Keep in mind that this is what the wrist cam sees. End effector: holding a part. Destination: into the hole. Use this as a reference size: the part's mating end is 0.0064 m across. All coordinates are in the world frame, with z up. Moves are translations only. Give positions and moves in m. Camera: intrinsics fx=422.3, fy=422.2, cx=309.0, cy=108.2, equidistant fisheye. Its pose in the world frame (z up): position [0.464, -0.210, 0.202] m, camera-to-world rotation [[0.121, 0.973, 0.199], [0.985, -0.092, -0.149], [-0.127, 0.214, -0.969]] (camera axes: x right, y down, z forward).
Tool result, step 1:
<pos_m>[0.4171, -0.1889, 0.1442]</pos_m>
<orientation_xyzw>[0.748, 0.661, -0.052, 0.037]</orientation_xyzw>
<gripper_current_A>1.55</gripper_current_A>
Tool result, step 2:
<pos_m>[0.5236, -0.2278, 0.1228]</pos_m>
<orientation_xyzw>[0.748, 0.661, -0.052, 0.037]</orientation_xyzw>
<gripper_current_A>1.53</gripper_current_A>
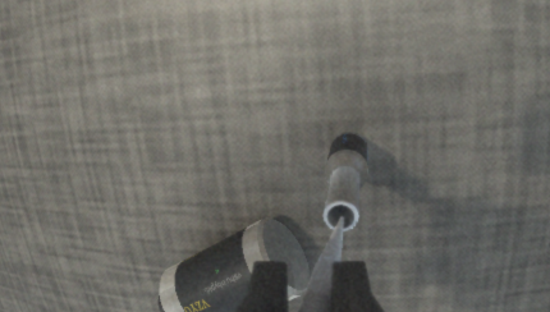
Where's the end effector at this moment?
[0.5236, -0.2278, 0.1228]
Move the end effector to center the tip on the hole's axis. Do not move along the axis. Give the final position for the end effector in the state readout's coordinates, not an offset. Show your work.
Now at [0.5236, -0.2278, 0.1228]
Move by [0.0003, -0.0006, 0.0000]
x: 0.5236 + 0.0003 = 0.5239
y: -0.2278 - 0.0006 = -0.2284
z: 0.1228 + 0.0000 = 0.1228
Answer: [0.5239, -0.2284, 0.1228]
